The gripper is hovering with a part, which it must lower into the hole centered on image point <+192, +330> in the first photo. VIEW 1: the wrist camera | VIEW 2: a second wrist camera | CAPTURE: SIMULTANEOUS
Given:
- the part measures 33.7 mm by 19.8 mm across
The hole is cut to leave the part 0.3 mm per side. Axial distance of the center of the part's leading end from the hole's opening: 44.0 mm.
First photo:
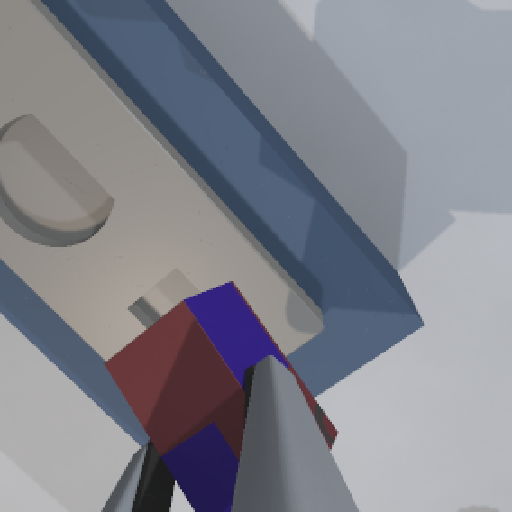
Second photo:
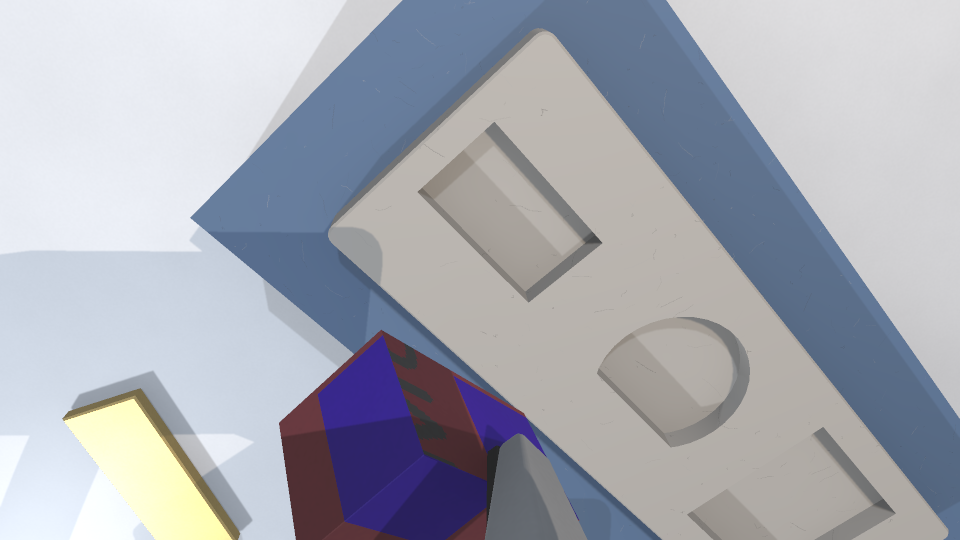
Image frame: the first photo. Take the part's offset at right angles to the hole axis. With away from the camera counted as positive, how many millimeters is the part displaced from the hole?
-19.2 mm

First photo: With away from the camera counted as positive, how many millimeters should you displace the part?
19.2 mm

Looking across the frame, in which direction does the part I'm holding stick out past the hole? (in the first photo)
To the right.

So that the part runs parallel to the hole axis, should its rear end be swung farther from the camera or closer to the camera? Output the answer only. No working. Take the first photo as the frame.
Farther

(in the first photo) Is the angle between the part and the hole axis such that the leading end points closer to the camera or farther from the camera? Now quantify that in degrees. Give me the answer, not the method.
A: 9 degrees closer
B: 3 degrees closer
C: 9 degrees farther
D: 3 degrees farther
C

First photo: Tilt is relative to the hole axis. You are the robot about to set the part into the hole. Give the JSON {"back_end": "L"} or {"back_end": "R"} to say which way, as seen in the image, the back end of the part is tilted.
{"back_end": "L"}

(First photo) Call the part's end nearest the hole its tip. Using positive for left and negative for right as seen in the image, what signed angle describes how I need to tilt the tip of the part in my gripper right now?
20°

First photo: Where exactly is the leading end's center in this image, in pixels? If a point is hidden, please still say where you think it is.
(245, 380)

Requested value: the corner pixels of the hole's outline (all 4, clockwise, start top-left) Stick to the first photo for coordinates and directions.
(127, 308), (176, 267), (257, 352), (206, 388)

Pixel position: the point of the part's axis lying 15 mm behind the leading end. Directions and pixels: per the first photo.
(212, 409)

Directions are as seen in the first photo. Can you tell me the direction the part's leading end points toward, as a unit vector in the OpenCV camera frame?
[0.38, -0.05, 0.92]

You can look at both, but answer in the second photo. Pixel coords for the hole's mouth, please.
(512, 218)

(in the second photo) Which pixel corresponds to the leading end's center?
(412, 416)

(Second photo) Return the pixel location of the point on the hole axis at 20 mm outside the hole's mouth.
(524, 257)

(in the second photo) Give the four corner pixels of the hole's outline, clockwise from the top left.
(417, 191), (494, 121), (602, 243), (528, 302)

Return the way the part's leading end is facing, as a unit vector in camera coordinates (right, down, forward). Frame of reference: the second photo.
[-0.34, -0.60, 0.73]

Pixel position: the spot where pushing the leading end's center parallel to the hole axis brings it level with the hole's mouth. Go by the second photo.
(420, 286)

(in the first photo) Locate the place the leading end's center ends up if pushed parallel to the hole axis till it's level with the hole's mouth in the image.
(259, 286)

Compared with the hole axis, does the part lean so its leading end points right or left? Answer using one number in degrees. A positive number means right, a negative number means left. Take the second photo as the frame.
-15

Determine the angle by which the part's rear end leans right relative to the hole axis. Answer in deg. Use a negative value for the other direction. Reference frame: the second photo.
15
